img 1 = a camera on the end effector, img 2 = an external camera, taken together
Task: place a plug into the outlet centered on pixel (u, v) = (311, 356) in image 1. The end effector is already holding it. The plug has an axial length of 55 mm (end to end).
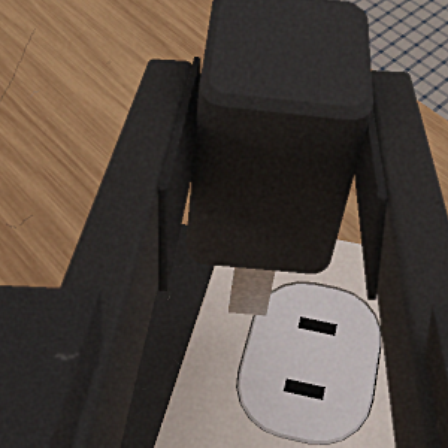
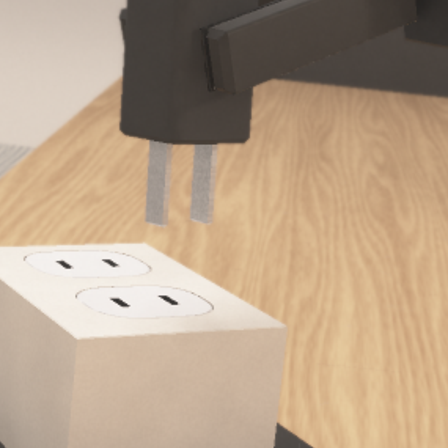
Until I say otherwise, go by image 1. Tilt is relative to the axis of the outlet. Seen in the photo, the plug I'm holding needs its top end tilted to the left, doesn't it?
Yes

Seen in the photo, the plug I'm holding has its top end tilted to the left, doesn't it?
No

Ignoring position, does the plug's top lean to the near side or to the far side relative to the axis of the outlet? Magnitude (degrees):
Near side, 1 degree

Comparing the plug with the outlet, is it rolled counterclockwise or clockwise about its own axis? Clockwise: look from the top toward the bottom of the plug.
Counterclockwise

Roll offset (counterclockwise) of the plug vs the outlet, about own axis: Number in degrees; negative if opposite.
11

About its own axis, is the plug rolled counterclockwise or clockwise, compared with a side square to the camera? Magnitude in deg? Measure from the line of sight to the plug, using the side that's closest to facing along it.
Counterclockwise, 5 degrees

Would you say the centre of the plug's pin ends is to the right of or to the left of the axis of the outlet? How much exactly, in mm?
Left, 12.0 mm

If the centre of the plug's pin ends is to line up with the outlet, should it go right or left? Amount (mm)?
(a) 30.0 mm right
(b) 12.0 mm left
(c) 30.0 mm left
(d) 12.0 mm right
d

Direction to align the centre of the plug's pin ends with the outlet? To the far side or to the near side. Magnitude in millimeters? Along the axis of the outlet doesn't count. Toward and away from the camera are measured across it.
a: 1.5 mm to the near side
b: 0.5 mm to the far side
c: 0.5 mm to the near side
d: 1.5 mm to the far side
a

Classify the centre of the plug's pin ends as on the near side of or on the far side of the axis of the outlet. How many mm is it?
Far side, 1.5 mm
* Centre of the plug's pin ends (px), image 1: (249, 277)
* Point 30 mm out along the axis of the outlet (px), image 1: (322, 260)
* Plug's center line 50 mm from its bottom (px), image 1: (285, 69)
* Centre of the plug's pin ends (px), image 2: (178, 223)
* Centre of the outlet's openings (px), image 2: (144, 301)
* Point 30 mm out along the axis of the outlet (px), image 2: (157, 174)
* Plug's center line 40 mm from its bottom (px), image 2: (190, 42)
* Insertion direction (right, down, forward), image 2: [-0.09, 0.98, 0.19]
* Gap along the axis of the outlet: 21.5 mm
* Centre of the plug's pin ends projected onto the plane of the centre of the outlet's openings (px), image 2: (169, 316)
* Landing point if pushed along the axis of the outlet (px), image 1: (247, 344)

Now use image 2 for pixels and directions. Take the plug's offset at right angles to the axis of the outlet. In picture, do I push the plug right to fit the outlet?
No

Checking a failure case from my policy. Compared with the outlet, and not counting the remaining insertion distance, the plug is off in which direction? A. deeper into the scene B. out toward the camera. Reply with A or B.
B

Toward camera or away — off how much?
10.5 mm toward the camera.
